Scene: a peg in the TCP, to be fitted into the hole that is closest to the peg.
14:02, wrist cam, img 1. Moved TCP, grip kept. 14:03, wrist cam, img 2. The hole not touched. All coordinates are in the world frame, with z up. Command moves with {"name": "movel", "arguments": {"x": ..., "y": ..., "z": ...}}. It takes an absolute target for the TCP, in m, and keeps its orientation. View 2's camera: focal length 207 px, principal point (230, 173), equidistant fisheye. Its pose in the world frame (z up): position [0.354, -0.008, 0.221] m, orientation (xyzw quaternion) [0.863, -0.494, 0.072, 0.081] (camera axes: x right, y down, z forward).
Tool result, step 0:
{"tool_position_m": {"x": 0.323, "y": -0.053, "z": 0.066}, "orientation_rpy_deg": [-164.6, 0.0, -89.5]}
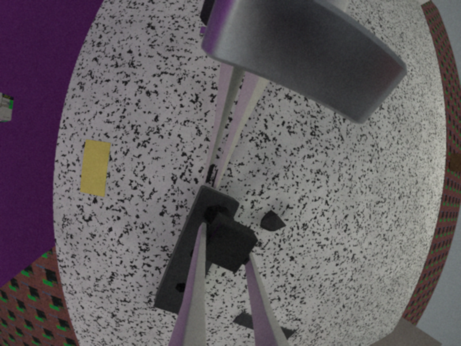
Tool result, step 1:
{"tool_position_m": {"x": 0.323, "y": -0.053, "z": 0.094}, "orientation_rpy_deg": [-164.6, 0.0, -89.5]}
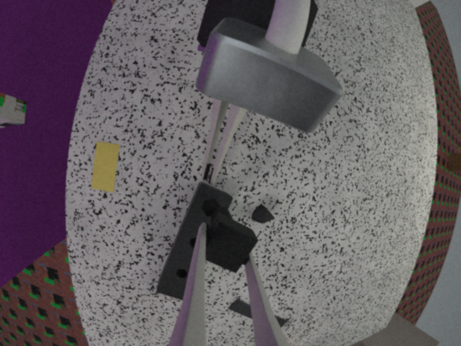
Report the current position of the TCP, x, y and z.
{"x": 0.323, "y": -0.053, "z": 0.094}
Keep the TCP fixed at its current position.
{"name": "movel", "arguments": {"x": 0.323, "y": -0.053, "z": 0.094}}
